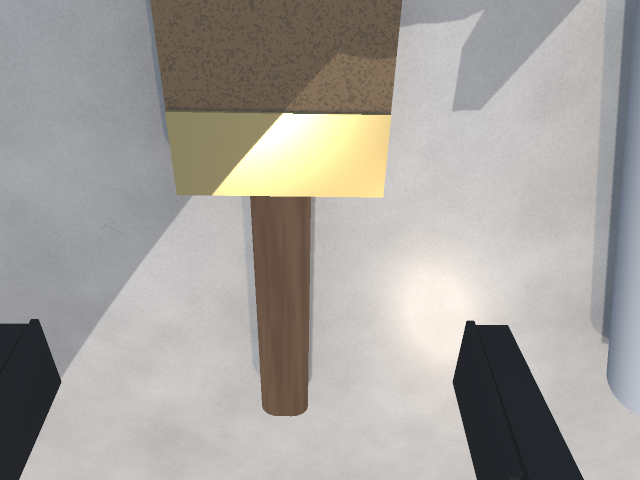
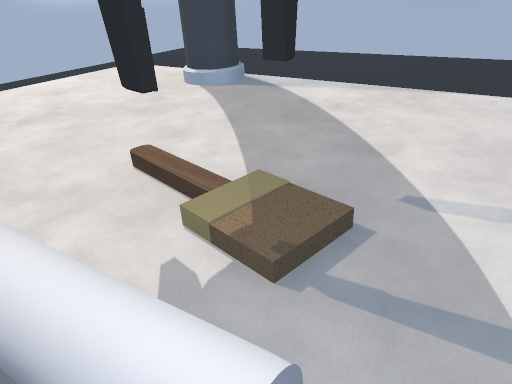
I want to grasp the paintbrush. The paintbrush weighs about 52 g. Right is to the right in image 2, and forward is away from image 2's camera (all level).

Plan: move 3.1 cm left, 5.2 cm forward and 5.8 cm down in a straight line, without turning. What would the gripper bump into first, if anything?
Nothing
